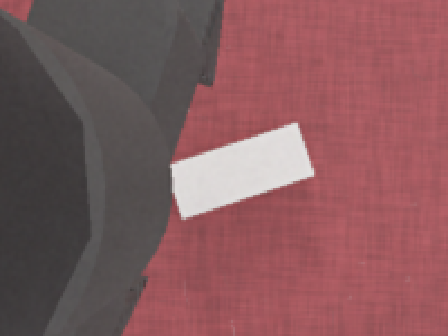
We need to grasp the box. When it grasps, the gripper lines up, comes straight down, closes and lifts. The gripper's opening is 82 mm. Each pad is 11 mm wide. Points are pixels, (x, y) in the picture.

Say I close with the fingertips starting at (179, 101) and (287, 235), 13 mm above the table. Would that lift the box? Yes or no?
Yes
